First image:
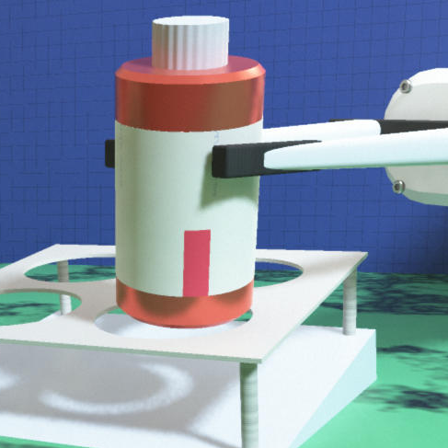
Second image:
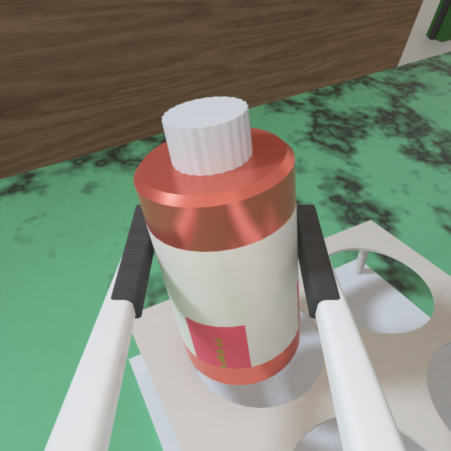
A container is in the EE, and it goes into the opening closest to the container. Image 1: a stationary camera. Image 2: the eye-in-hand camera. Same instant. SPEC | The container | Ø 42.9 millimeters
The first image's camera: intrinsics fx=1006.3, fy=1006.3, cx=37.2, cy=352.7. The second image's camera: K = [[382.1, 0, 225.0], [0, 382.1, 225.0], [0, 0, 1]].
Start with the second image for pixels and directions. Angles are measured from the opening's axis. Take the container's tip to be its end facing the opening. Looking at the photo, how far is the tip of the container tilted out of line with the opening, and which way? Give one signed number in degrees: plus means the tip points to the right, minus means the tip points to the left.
7.7°
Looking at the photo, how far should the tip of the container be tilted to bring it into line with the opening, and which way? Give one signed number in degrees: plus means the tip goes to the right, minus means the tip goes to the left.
-7.7°
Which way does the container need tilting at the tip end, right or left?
Left
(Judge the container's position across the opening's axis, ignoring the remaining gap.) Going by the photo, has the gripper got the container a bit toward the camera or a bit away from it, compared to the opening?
A bit toward the camera, 0.8 mm.
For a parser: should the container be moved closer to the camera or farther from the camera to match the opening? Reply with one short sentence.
It should be moved farther from the camera.
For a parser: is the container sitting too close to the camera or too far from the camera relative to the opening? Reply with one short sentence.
It is too close to the camera.
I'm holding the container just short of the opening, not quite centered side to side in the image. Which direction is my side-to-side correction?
Rightward.
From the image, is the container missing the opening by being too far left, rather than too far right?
Yes
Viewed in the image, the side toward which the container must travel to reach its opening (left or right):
Right
